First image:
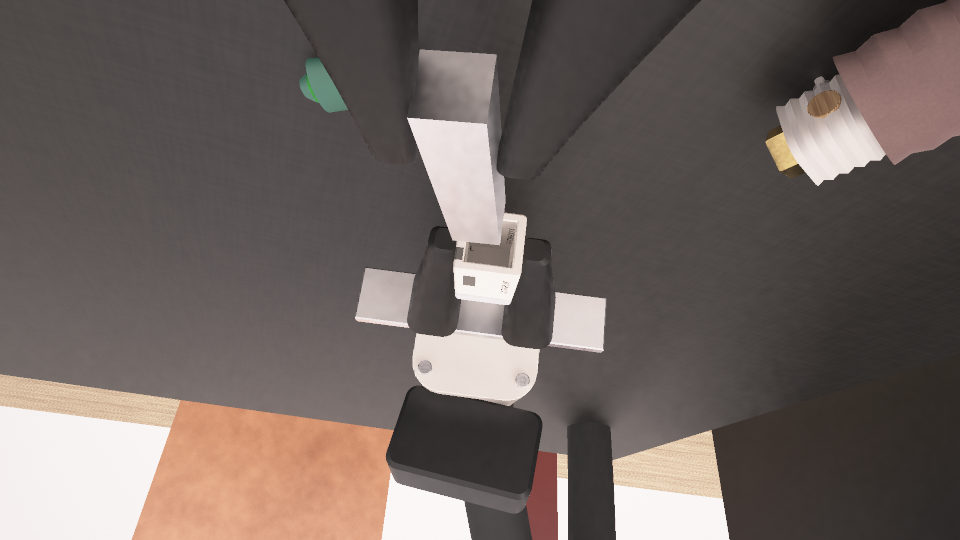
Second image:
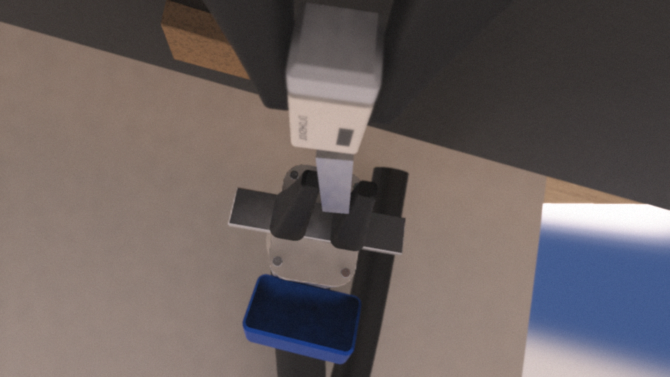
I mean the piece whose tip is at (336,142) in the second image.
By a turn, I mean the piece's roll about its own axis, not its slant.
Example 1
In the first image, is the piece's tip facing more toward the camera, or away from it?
Away

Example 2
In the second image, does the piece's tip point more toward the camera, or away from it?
Toward
